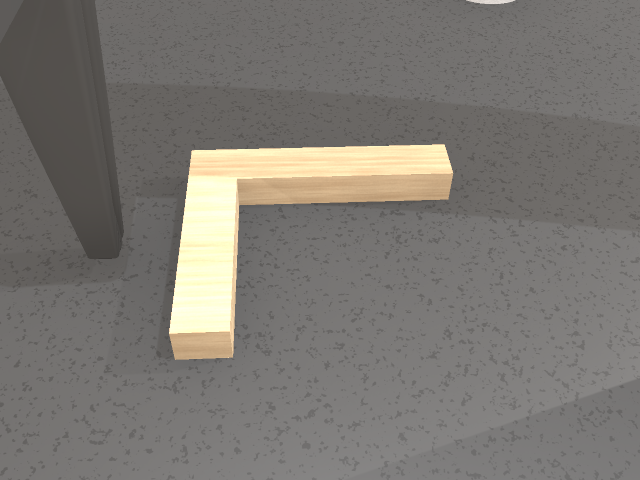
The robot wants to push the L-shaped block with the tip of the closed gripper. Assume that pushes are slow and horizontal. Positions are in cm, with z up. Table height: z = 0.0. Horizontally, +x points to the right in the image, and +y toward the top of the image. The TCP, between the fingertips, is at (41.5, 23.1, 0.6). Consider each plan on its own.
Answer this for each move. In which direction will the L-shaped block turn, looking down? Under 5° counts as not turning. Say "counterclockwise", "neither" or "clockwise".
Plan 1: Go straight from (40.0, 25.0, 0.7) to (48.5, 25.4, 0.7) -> neither
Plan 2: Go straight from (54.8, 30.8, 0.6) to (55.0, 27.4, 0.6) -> clockwise
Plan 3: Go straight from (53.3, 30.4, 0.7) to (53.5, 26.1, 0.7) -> clockwise
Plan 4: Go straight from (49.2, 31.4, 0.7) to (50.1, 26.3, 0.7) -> clockwise
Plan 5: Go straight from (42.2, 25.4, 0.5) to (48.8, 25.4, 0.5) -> neither
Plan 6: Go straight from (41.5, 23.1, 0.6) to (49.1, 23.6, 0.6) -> counterclockwise
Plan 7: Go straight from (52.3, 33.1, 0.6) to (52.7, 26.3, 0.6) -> clockwise
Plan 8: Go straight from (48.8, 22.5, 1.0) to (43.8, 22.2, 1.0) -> clockwise
